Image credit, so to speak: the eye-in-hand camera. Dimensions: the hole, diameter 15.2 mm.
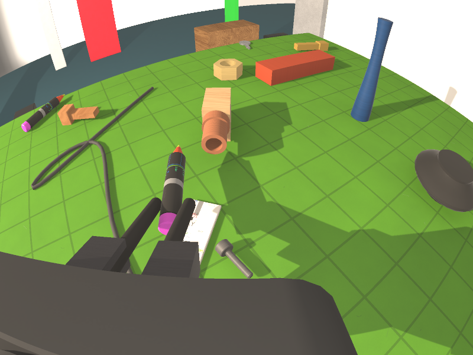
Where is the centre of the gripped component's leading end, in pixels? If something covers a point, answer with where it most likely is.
(179, 145)
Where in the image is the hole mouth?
(213, 144)
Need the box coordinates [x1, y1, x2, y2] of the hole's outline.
[205, 138, 222, 151]
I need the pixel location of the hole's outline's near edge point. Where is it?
(215, 138)
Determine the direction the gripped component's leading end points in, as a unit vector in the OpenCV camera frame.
[-0.09, -0.66, 0.74]
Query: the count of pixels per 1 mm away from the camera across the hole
0.9
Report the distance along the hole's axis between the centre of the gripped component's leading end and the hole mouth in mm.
0 mm
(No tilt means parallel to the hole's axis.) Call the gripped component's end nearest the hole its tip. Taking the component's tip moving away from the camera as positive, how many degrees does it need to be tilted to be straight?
-6°
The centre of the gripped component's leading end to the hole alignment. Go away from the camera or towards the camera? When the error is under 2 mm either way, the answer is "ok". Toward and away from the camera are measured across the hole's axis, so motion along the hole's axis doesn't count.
towards
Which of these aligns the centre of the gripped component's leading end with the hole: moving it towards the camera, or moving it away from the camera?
towards
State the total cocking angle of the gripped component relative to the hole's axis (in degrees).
7
